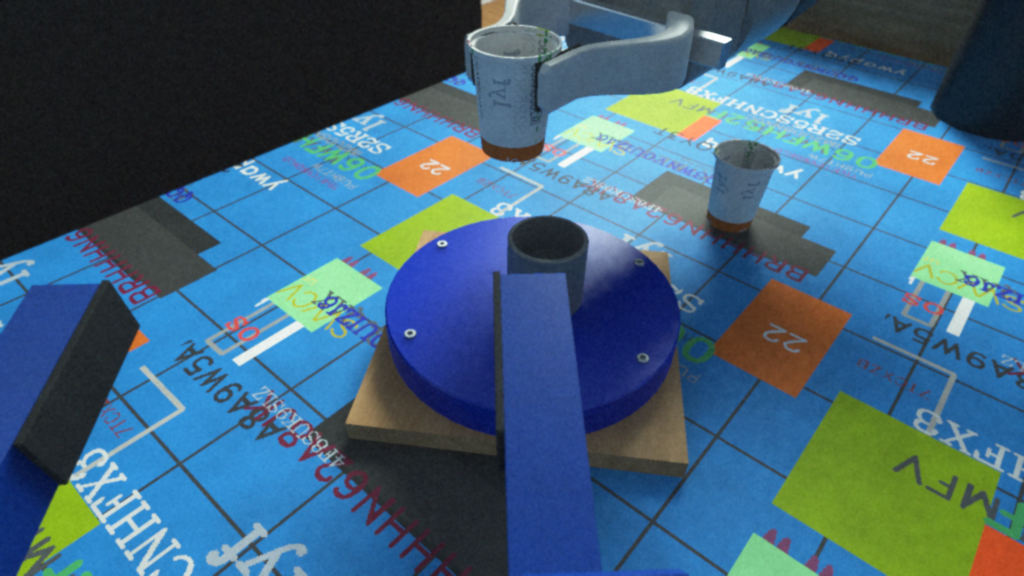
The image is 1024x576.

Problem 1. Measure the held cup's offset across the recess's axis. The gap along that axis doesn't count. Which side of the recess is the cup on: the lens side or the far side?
the far side
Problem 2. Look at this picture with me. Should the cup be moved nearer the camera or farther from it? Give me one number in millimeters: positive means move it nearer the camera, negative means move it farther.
+24.5 mm
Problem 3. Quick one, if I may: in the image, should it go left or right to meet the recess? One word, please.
right
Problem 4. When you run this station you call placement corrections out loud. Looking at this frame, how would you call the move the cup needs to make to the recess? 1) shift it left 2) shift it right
2
